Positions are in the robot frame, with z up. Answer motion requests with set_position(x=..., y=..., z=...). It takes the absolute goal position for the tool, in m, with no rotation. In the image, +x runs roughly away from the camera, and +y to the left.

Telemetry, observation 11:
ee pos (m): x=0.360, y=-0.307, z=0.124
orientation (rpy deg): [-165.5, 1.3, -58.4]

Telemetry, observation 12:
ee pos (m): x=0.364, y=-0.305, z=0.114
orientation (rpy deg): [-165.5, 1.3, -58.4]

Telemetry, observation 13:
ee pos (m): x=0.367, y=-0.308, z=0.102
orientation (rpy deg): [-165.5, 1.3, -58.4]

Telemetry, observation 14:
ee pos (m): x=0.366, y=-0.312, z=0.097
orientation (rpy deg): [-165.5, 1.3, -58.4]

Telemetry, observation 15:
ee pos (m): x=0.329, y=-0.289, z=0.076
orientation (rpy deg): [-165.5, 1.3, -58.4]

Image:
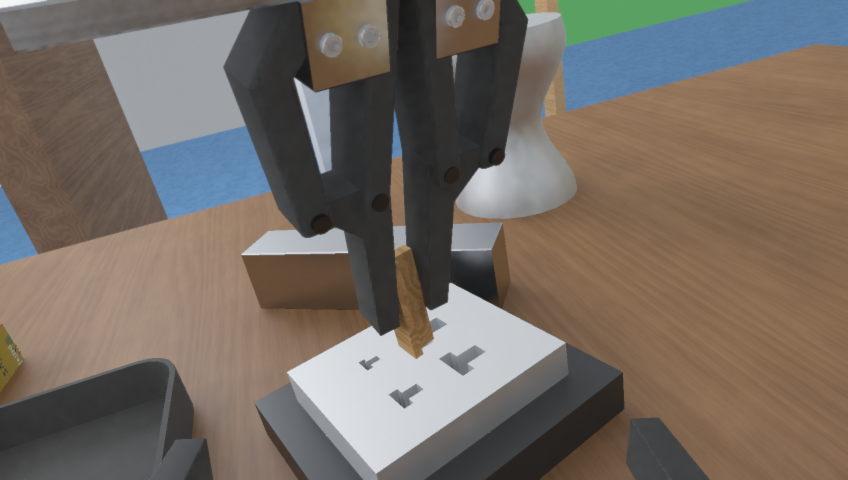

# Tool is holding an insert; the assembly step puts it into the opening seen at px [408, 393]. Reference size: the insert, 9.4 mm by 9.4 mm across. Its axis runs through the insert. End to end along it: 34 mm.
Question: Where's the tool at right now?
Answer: x=0.329, y=-0.289, z=0.076
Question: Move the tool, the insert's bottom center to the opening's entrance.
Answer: set_position(x=0.340, y=-0.280, z=0.048)
